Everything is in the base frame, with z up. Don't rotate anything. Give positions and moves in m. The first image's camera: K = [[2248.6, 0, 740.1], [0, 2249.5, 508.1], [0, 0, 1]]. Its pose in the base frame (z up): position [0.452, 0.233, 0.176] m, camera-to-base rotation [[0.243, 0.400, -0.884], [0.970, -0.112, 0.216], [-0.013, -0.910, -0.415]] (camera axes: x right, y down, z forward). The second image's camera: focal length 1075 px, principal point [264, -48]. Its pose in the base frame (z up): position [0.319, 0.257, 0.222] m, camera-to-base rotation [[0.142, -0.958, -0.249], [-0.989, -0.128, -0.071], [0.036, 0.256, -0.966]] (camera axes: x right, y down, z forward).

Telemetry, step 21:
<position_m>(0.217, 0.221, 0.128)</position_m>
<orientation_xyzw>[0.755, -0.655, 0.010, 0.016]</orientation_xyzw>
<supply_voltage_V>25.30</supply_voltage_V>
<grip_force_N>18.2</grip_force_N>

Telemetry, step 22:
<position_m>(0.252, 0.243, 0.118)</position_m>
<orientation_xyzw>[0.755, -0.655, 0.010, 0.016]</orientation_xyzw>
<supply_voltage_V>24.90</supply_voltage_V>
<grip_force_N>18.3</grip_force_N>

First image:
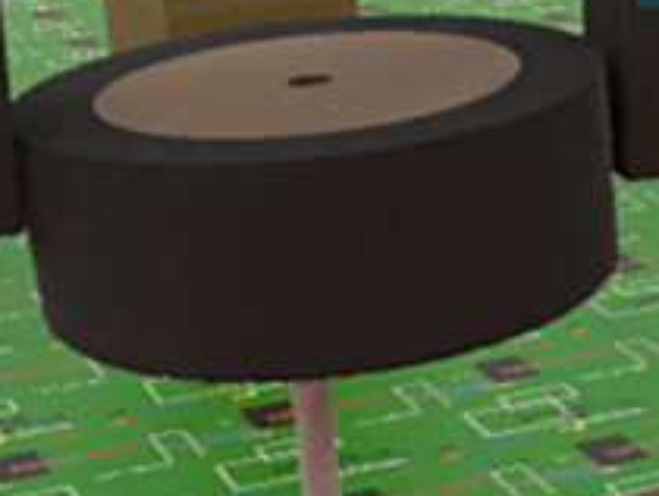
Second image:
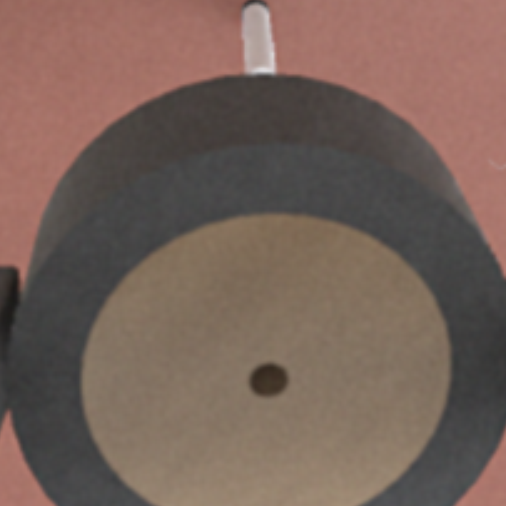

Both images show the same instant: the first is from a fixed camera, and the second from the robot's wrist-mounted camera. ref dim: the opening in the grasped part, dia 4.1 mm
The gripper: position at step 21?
(0.217, 0.221, 0.128)
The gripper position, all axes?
(0.252, 0.243, 0.118)
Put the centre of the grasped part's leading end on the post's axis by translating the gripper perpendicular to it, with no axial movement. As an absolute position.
(0.250, 0.240, 0.118)
